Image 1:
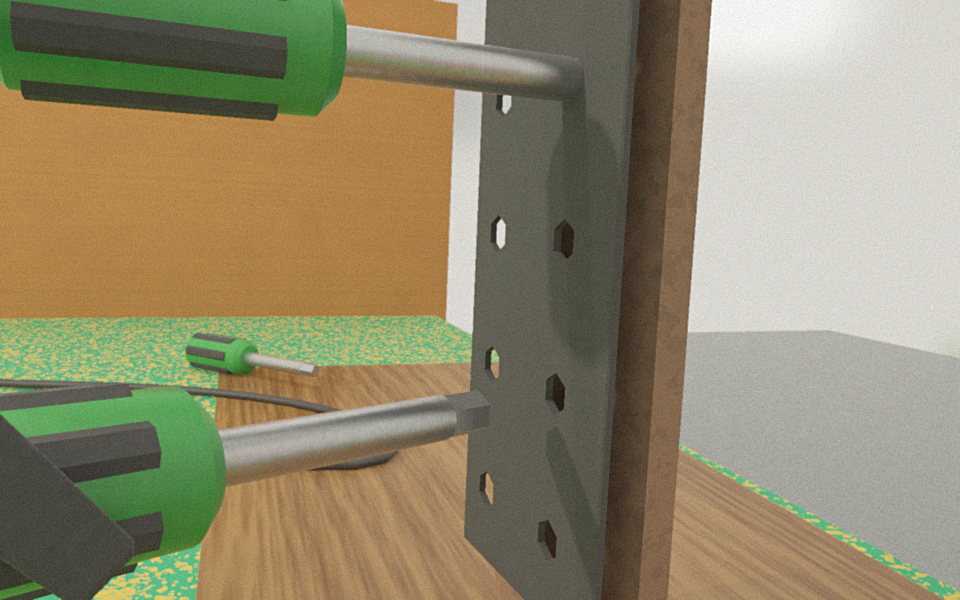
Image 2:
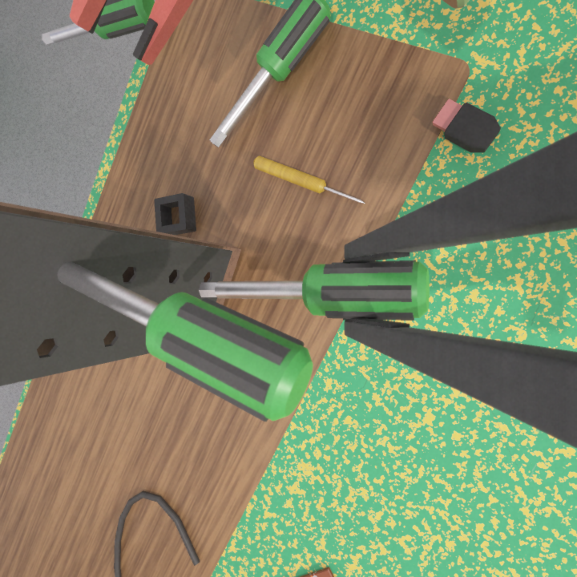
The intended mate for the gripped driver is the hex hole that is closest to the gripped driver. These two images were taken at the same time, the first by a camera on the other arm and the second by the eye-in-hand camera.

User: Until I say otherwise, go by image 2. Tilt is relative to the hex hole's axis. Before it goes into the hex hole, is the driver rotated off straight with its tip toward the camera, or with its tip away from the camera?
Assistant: It's rotated with its tip away from the camera.
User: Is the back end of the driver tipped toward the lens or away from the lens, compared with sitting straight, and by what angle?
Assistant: Toward the lens, 7°
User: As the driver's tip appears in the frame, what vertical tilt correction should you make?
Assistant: Tip tilted up
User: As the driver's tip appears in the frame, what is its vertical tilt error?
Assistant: Tip tilted down
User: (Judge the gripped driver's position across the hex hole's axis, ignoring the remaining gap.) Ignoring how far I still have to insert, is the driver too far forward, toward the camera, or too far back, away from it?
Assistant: It's too far back.
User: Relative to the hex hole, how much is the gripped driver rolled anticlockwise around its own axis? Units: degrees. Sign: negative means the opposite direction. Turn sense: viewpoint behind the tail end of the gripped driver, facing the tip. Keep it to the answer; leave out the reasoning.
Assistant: 0
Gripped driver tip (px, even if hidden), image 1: (478, 411)
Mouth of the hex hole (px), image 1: (555, 393)
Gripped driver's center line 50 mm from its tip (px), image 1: (244, 454)
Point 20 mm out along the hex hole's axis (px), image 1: (465, 400)
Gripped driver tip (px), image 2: (202, 289)
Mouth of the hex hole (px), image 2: (174, 276)
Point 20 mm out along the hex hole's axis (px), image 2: (205, 290)
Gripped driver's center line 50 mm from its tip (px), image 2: (293, 289)
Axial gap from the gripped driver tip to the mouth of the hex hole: 16.8 mm
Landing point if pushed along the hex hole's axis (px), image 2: (177, 278)
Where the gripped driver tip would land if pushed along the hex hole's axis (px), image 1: (552, 405)
